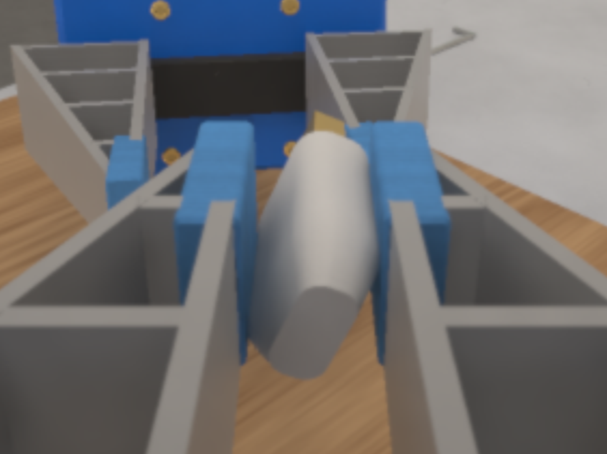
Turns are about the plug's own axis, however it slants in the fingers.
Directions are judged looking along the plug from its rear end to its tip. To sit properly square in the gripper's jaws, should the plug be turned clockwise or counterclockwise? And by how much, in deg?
counterclockwise, 24°
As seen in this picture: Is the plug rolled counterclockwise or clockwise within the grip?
clockwise
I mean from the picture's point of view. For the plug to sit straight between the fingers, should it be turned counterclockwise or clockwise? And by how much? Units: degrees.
counterclockwise, 24°
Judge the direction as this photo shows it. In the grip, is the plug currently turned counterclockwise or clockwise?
clockwise
